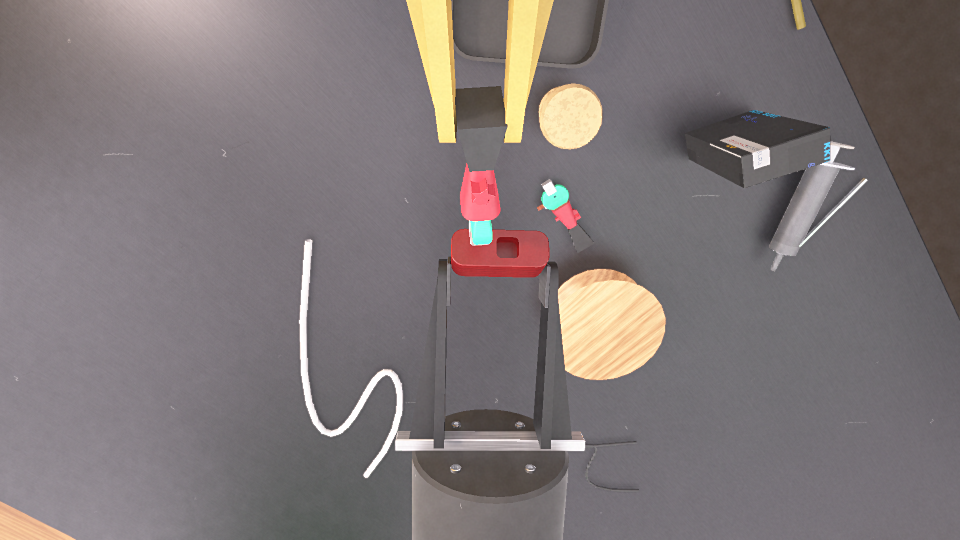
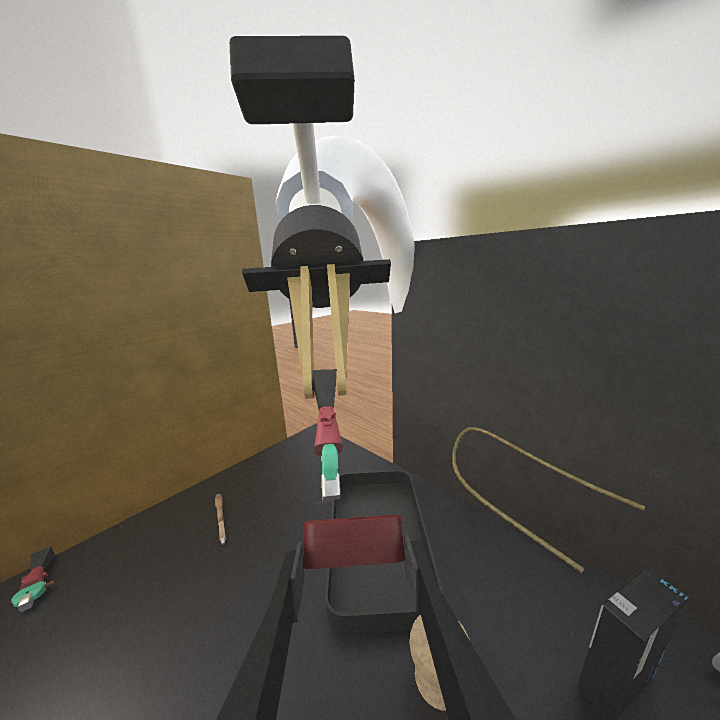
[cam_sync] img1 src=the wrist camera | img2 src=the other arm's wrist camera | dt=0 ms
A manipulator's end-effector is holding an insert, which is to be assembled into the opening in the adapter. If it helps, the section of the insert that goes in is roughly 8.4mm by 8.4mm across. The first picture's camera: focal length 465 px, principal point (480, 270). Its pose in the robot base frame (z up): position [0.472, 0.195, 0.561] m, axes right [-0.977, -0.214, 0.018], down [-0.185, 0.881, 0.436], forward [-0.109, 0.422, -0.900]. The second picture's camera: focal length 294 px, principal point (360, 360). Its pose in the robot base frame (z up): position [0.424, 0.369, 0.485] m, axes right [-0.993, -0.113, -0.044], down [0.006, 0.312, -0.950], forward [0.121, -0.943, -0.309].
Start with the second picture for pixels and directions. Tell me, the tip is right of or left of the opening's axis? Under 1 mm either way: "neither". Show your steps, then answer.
Tip at (331, 497), opening at (359, 518)
Gap along the axis ≈ 8.9 mm
Pushed straight in, it lands at (331, 520)
Its miss has a component of 27.8 px left
Scale that way ≈ 2.26 px/mm
Offset = 27.8 / 2.26 = 12.3 mm
Answer: Left
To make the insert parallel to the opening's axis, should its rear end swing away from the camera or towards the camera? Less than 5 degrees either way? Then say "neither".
Towards
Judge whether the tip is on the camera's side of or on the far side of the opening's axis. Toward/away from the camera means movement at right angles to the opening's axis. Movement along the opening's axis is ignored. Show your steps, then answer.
The second picture: tip at (331, 497), opening at (359, 518)
The first picture: tip at (480, 237), opening at (507, 247)
Let g be the gap along the axis, d the offset away from the second picture's camera, and s the offset to the right in the second picture
s ≈ -12.3 mm
In the second picture it looks 8.9 mm out along the axis: 1.0 g + 0.05 d = 8.9
In the first picture it looks 0.6 mm out along the axis: 0.36 g + 0.88 d + 0.3 s = 0.6
Solving: g = 8.8 mm, d = 1.3 mm
Answer: Far side
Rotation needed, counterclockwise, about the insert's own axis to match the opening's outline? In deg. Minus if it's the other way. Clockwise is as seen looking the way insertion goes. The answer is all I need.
-5
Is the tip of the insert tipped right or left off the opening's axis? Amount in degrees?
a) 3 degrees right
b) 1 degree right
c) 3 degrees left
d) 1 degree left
a
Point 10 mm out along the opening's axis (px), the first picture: (510, 239)
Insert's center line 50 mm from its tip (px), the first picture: (480, 149)
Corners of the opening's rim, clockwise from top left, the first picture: (496, 236), (518, 237), (519, 258), (496, 257)
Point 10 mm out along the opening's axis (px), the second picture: (358, 493)
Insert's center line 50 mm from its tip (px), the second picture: (326, 402)
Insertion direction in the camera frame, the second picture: [0.06, 0.90, -0.42]
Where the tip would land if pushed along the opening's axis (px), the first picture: (478, 244)
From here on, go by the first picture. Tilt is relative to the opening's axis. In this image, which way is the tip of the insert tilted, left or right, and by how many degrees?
Right, 6 degrees
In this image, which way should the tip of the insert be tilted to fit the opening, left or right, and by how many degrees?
Left, 6 degrees
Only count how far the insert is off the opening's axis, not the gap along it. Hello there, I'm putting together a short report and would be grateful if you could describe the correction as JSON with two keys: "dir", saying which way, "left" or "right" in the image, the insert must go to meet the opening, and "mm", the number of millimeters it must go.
{"dir": "right", "mm": 12.3}
